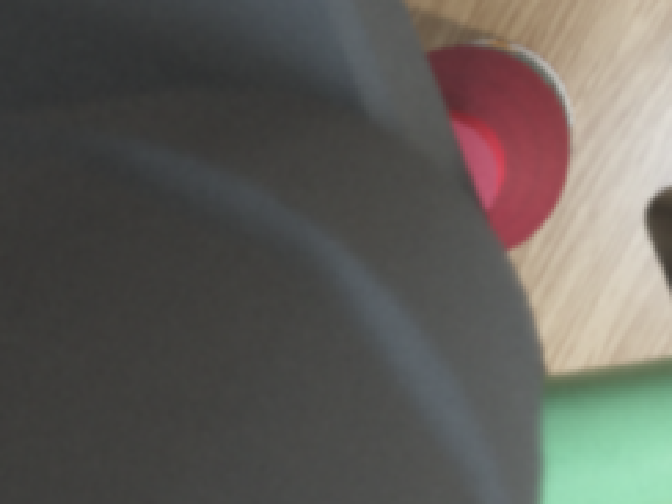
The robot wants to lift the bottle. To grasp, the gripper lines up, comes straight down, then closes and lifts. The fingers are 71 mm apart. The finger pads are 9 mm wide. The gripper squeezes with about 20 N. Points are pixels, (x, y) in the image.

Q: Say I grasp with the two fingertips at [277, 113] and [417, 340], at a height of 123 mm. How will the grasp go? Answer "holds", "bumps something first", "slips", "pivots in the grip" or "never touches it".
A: never touches it
